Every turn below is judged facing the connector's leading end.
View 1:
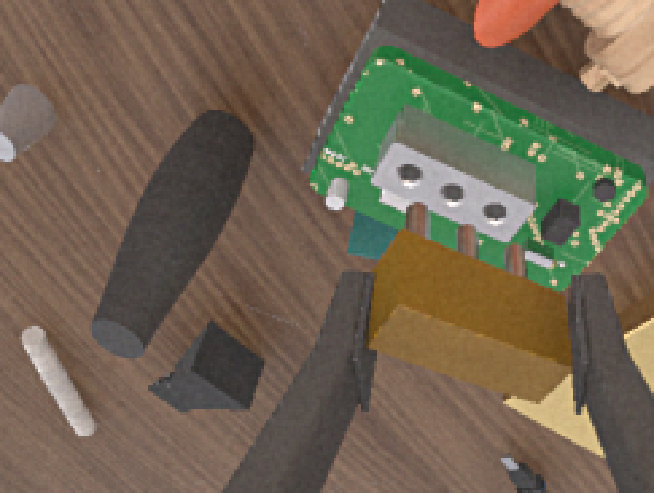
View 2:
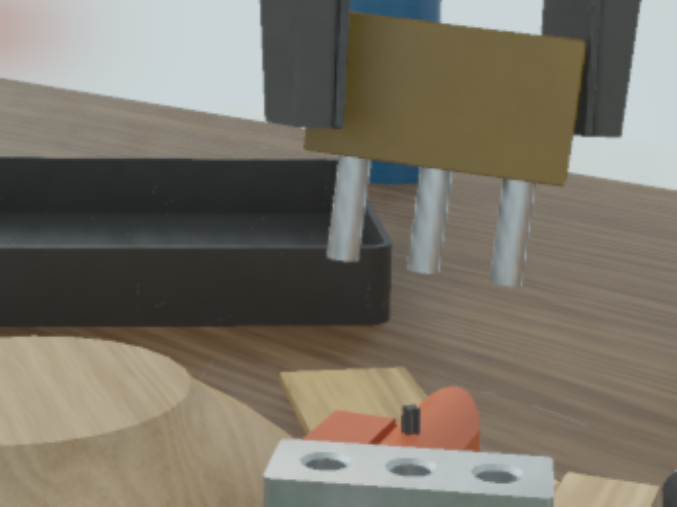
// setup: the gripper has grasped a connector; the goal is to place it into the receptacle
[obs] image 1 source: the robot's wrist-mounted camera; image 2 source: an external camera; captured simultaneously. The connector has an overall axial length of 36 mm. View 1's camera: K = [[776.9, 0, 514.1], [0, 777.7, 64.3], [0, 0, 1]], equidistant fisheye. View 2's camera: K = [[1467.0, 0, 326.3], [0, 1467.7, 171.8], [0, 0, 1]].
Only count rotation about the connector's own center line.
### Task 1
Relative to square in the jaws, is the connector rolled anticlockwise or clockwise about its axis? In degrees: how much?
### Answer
32° anticlockwise
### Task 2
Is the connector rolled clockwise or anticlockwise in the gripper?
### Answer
anticlockwise
